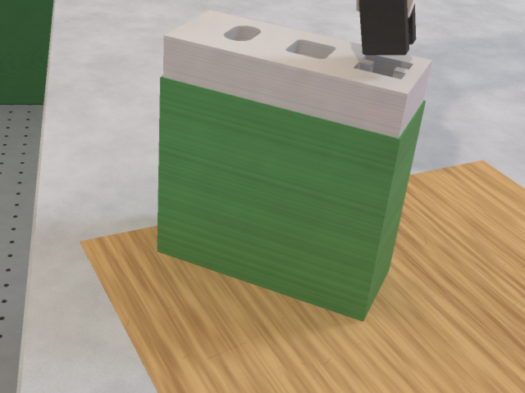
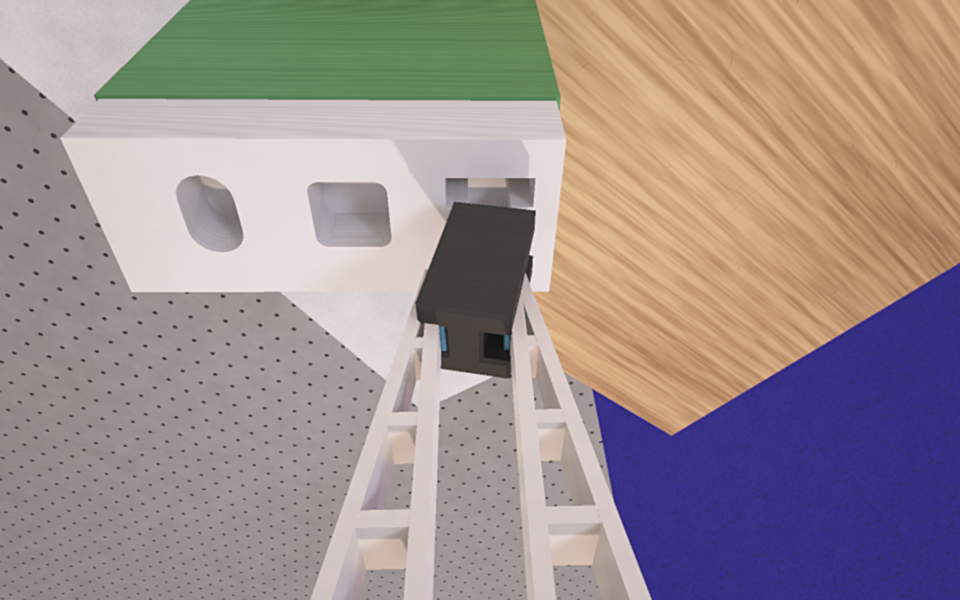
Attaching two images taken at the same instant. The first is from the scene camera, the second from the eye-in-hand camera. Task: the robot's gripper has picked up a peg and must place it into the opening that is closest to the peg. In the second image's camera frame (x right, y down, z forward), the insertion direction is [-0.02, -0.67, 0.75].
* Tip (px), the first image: [389, 48]
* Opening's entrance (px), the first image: [383, 65]
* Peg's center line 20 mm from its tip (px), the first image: [387, 3]
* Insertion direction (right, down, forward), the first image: [-0.09, 0.85, 0.52]
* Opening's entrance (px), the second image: [489, 215]
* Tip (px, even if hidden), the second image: [495, 236]
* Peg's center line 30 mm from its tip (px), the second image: [469, 324]
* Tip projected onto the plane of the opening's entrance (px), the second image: [493, 216]
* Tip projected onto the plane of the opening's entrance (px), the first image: [386, 66]
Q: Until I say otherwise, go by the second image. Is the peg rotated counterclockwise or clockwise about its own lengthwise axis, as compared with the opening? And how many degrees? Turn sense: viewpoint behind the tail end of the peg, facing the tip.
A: Counterclockwise, 1 degree
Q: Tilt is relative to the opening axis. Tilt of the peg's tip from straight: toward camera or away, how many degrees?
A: Toward, 2°
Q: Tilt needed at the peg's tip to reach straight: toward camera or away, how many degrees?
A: Away, 2°
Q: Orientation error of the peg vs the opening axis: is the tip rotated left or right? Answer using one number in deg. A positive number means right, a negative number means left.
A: +12
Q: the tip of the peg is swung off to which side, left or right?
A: right
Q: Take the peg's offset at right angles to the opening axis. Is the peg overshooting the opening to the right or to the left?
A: right
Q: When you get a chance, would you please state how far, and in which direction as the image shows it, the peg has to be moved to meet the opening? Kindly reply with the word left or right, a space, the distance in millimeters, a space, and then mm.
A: left 1.2 mm
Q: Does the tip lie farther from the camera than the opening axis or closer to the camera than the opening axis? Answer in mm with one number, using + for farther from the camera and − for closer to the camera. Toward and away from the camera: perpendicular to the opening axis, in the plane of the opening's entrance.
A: +0.2
